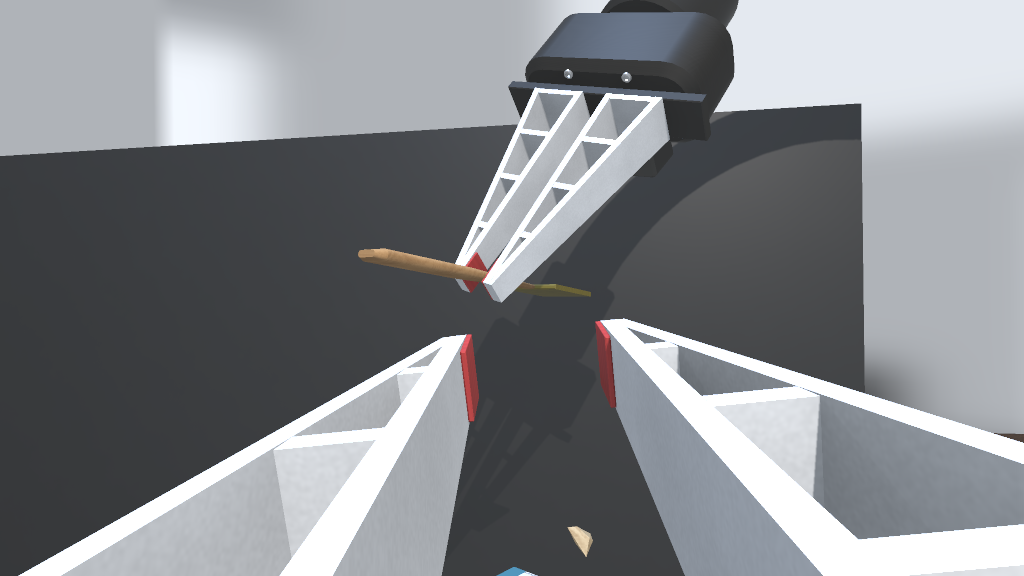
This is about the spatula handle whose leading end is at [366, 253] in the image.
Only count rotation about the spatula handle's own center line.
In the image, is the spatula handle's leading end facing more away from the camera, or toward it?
Toward
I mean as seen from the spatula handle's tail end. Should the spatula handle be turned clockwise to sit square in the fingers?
No
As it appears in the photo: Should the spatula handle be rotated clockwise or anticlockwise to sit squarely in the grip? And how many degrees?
Clockwise, 14.6°
